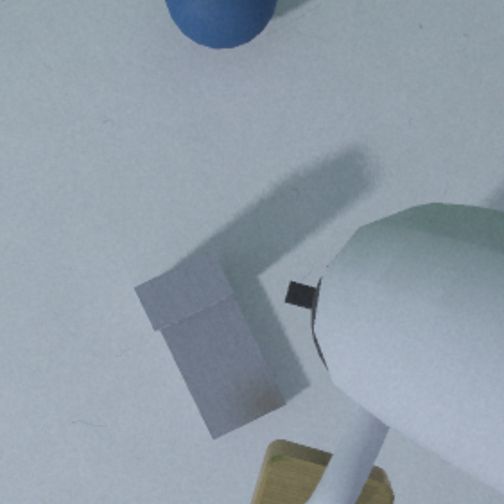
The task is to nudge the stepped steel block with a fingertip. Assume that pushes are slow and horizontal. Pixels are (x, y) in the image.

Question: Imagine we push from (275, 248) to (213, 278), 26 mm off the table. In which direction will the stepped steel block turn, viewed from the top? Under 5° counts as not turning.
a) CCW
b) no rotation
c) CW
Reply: a
